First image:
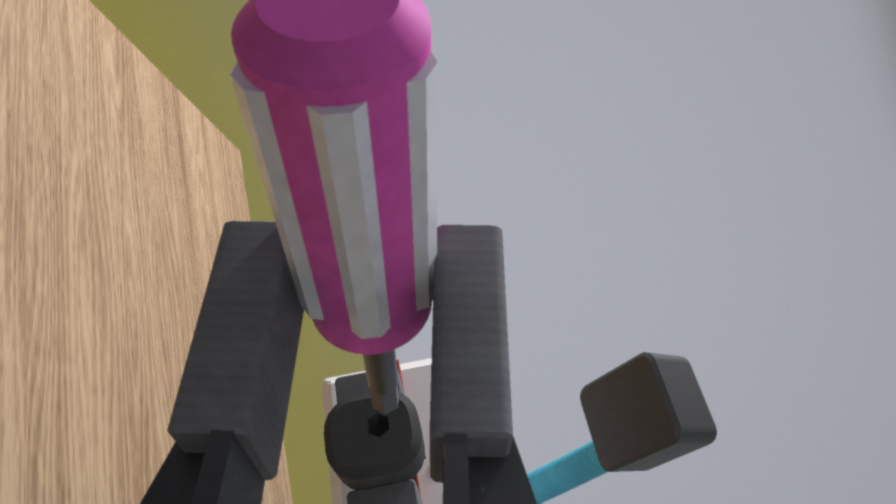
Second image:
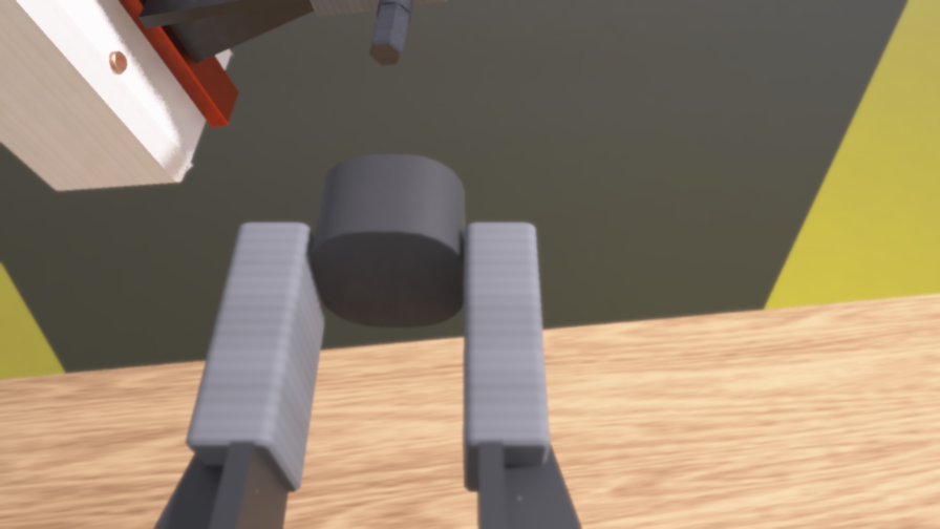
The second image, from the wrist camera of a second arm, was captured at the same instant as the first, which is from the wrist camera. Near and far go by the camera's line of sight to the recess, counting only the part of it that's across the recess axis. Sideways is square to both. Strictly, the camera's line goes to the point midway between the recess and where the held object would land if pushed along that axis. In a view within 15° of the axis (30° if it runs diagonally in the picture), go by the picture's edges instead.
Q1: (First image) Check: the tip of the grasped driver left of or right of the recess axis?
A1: right
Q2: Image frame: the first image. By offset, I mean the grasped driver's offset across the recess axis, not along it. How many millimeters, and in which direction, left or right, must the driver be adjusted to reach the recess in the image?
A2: 3.6 mm, left
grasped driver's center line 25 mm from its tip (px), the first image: (377, 344)
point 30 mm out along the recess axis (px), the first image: (360, 382)
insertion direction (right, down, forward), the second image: [0.00, 0.81, -0.58]
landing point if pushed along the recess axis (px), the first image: (398, 438)
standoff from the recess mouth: 0.0274 m
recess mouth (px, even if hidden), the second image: (403, 191)
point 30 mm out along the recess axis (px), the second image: (412, 66)
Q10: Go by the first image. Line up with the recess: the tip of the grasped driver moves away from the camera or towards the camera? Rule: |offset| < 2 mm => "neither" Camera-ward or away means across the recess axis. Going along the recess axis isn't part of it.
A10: away
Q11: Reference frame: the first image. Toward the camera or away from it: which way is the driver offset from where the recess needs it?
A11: Toward
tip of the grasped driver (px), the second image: (385, 54)
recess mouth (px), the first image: (378, 425)
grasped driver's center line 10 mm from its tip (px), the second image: (393, 16)
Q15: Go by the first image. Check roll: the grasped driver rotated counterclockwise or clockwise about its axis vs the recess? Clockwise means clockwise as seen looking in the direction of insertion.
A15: clockwise
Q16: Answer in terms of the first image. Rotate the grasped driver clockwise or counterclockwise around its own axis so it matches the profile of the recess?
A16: counterclockwise
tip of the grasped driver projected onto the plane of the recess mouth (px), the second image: (372, 170)
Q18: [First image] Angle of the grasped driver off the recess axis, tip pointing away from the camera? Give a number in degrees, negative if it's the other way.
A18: -3
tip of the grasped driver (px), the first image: (386, 401)
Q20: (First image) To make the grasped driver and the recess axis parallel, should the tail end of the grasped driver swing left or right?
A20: left
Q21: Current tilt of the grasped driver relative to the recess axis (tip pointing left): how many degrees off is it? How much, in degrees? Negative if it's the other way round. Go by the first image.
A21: 5
